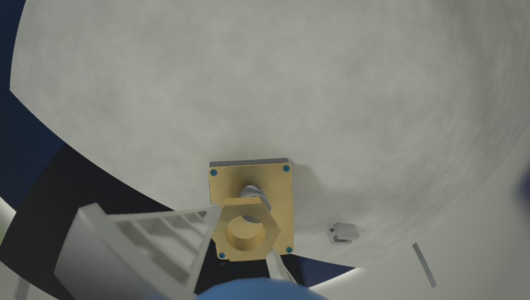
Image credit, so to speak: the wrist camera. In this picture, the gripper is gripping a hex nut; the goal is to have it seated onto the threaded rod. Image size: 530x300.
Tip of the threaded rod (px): x=255, y=209
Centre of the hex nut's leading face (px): x=244, y=223
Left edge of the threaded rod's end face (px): x=240, y=211
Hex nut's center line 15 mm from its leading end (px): x=245, y=230
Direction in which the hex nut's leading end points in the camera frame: [-0.11, 0.05, 0.99]
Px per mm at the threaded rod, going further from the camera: 1.3
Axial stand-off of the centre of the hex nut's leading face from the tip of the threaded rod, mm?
Unclear from this far: roughly 0 to 15 mm. A closer look would help.
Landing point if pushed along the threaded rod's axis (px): x=244, y=220
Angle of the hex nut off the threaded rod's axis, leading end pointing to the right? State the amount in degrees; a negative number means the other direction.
0
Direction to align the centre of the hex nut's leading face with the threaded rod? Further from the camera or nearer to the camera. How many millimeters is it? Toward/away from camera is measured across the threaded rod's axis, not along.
Nearer, 7.7 mm
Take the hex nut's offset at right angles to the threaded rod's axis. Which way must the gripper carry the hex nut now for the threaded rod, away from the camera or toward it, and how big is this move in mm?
Toward the camera, 7.7 mm.
